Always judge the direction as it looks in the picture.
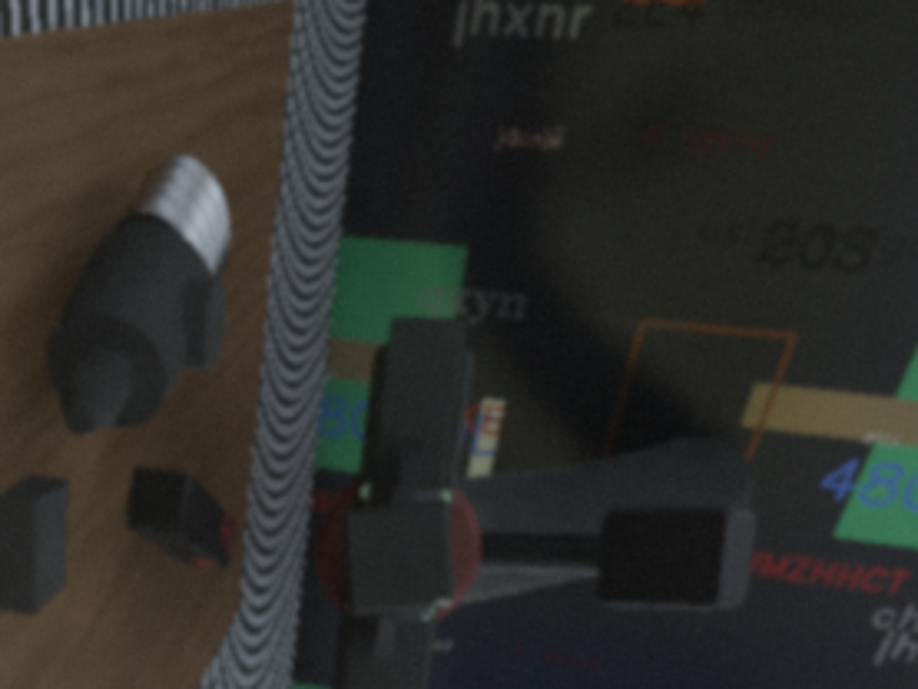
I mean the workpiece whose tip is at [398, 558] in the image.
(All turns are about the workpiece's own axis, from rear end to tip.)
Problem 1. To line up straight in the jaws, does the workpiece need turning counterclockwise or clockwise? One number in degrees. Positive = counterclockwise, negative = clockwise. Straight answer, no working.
-12
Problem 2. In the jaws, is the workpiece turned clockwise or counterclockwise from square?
Counterclockwise
